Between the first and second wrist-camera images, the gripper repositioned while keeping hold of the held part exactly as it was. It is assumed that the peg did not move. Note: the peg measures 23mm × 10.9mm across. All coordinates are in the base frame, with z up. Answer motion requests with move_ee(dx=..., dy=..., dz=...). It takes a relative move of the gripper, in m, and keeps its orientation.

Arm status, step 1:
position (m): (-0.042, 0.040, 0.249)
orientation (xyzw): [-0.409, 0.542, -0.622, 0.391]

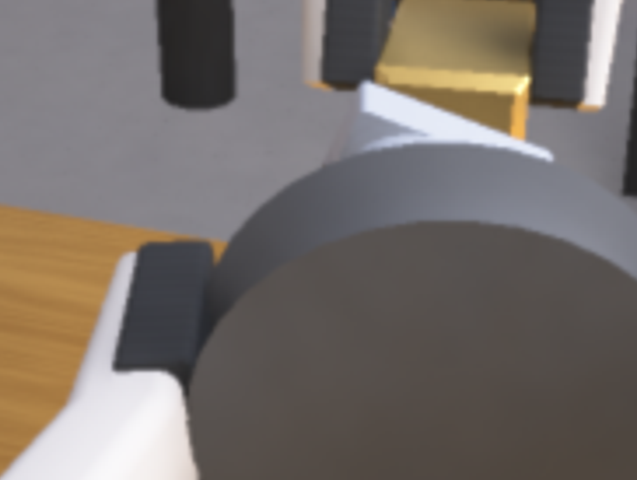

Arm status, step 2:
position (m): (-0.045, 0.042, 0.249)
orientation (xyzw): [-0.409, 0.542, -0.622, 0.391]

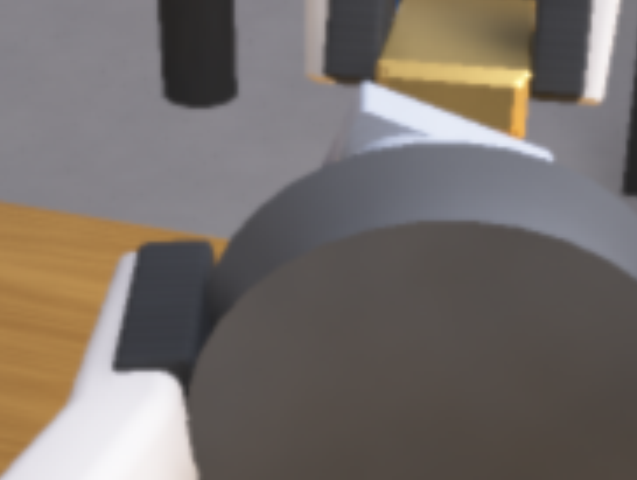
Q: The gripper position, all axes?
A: (-0.045, 0.042, 0.249)
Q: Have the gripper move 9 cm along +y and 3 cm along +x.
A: move_ee(dx=0.030, dy=0.090, dz=0.000)
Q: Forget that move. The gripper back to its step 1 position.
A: move_ee(dx=0.003, dy=-0.002, dz=0.000)
